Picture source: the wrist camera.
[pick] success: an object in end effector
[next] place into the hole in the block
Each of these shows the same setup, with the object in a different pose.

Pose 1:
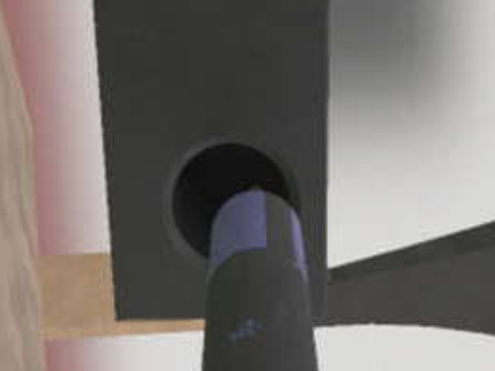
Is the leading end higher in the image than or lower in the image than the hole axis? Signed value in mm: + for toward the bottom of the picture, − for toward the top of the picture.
-2.5
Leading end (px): (255, 190)

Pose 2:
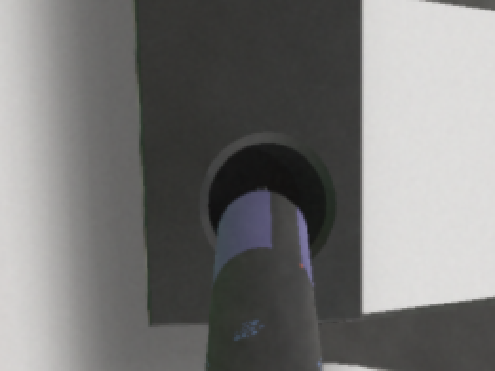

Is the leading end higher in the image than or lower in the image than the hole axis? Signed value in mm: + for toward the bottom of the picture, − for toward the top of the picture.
-2.0
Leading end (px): (261, 190)

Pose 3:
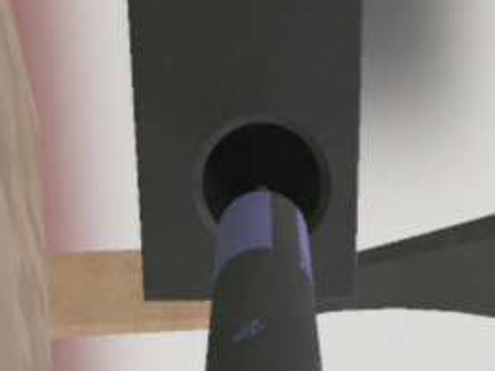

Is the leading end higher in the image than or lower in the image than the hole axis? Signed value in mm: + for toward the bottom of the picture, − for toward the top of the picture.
0.0
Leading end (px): (261, 190)

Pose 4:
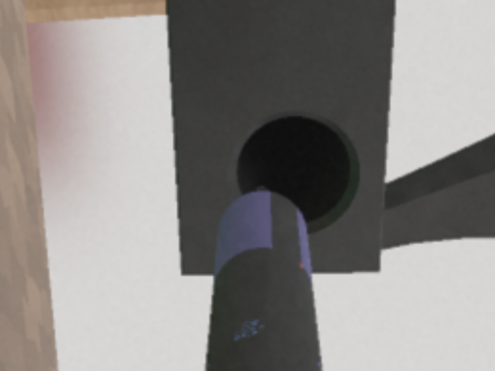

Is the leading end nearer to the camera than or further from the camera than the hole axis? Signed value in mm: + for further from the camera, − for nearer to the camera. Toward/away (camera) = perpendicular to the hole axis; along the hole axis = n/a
-3.6
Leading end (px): (261, 190)

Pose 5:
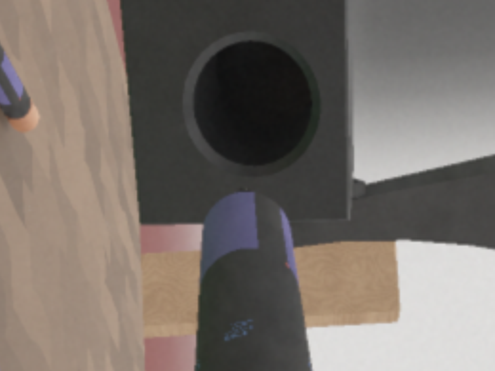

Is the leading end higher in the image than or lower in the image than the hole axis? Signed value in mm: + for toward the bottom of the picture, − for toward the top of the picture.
+9.2
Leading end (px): (243, 191)

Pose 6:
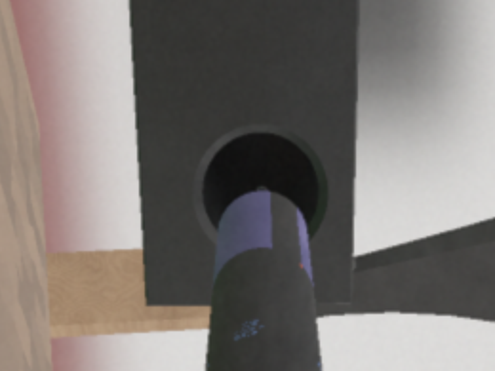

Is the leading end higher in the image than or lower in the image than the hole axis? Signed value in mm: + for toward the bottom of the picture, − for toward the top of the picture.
-2.0
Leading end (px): (261, 190)

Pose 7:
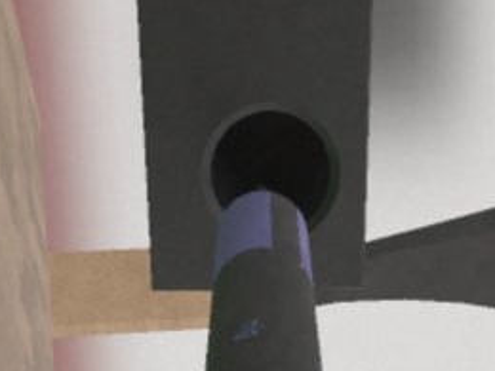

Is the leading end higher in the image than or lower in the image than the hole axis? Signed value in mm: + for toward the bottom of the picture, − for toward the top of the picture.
+1.5
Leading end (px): (261, 190)

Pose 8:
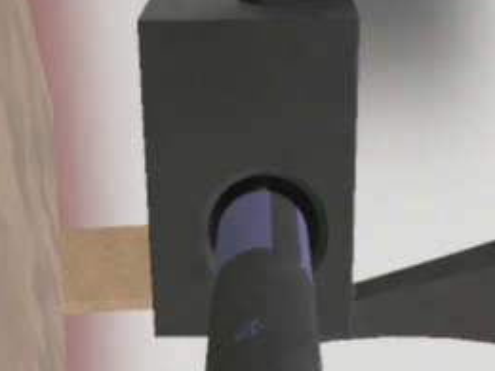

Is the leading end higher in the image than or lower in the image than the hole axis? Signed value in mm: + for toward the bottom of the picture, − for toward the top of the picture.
-9.1
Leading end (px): (261, 190)
